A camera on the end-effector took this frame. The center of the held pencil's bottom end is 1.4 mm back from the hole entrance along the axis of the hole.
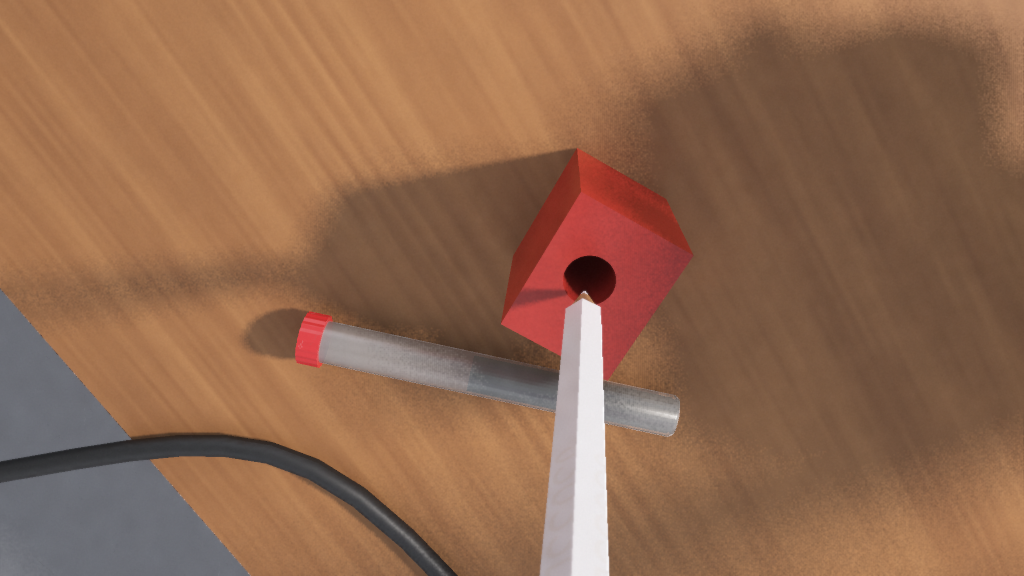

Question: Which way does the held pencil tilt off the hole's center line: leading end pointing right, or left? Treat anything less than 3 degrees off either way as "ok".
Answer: ok

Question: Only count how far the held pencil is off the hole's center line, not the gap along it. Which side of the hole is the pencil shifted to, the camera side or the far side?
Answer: The far side, 2.1 mm.

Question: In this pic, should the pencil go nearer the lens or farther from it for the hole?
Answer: Nearer

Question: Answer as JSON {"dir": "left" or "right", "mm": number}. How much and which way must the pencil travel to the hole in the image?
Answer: {"dir": "right", "mm": 1.3}

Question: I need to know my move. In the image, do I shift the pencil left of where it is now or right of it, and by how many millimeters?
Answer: Right of it, 1.3 mm

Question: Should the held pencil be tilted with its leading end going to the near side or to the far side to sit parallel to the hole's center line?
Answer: near side

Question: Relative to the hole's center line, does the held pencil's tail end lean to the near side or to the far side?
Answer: near side

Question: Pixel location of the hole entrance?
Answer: (589, 280)

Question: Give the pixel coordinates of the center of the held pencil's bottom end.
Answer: (584, 292)

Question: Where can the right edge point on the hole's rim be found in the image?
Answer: (616, 278)

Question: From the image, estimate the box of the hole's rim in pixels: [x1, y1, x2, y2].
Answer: [563, 255, 615, 305]

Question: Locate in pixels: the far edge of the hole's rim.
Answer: (591, 305)

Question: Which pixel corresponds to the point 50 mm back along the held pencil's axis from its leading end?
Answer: (581, 394)

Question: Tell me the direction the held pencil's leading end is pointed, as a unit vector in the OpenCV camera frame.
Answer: [0.10, -0.30, 0.95]

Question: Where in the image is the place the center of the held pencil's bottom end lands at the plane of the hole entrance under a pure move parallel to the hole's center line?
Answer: (584, 290)

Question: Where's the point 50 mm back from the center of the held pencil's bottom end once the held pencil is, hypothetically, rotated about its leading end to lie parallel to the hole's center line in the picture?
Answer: (592, 411)
